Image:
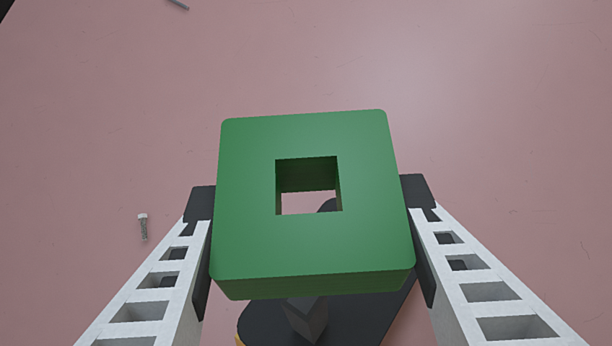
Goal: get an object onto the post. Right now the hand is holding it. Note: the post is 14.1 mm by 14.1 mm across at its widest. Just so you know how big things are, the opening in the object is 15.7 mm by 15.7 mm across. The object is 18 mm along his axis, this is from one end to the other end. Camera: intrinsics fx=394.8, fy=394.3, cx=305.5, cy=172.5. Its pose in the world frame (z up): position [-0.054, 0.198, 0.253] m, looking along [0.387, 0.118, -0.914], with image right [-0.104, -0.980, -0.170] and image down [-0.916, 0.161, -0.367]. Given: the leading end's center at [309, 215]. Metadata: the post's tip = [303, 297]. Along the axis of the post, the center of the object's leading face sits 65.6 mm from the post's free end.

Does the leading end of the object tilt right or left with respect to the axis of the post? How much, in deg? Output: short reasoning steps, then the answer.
Leading end at [309, 215]
10 mm back along its center line: [308, 199]
If it were straight, that would be at [307, 199]
The difference has a component of 0.8 px right
At about 3.85 px/mm, that's 0.8 / 3.85 = 0.2 mm
Its tail end leans asin(0.2 / 10) = 1° that way, so its leading end points left
Final answer: 1 degree left

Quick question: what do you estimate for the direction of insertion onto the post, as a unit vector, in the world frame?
[-0.15, 0.12, -0.98]

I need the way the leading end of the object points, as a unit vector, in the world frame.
[-0.16, 0.15, -0.98]

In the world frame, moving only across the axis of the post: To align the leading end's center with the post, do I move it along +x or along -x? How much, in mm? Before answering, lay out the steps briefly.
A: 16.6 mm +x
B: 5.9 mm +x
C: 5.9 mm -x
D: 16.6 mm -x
Move right ≈ -6.2 mm, along [-0.10, -0.99, -0.11]
Move down in the image ≈ 6.7 mm, along [-0.98, 0.08, 0.16]
x: -6.2 × -0.1 + 6.7 × -0.98 = -5.9 mm
Final answer: C

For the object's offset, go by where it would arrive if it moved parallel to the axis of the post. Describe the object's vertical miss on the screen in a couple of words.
Too far up

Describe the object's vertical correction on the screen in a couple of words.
Move it down

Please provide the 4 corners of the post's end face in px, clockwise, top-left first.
[300, 281], [320, 294], [306, 315], [286, 301]

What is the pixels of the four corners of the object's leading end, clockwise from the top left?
[234, 155], [377, 146], [403, 291], [225, 301]

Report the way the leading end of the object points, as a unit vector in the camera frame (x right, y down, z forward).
[0.04, 0.53, 0.85]

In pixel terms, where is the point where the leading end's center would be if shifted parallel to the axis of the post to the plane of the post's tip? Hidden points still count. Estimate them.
[317, 281]

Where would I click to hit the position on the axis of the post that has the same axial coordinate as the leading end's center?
[287, 238]
